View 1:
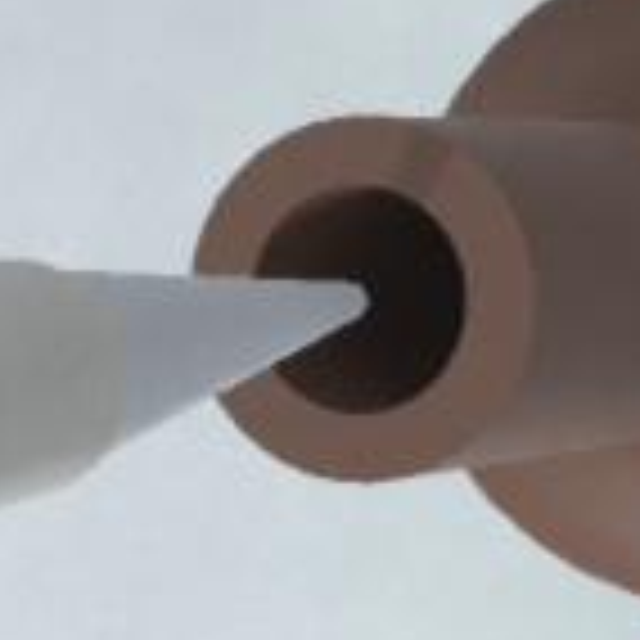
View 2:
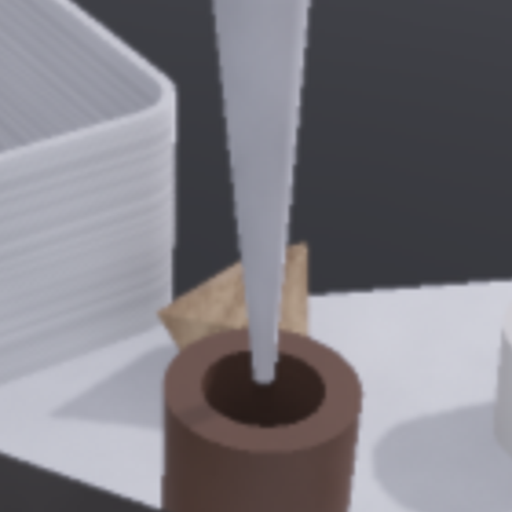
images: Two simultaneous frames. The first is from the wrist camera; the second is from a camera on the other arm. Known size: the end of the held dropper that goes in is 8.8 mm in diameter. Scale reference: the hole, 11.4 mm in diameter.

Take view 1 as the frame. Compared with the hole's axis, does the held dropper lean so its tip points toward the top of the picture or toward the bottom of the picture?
up
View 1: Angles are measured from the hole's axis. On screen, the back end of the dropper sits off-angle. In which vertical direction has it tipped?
Down
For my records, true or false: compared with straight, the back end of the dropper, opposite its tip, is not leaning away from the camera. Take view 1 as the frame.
True
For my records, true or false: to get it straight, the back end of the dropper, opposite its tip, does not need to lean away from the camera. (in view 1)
False
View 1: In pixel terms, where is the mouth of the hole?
(357, 299)
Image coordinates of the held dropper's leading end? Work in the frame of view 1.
(349, 300)
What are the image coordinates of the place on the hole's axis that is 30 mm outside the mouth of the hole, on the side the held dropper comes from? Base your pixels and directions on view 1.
(90, 317)
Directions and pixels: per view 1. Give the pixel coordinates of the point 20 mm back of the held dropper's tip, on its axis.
(214, 332)
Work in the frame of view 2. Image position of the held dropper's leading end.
(263, 377)
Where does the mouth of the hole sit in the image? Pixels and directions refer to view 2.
(263, 387)
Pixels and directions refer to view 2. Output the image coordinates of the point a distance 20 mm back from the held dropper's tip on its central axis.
(262, 174)
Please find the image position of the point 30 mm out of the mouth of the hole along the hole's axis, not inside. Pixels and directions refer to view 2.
(283, 85)
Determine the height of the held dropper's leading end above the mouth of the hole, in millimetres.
1.1
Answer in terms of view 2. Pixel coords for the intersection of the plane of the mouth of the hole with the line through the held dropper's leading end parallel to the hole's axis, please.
(263, 387)
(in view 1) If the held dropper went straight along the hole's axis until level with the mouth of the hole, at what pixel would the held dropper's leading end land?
(358, 300)
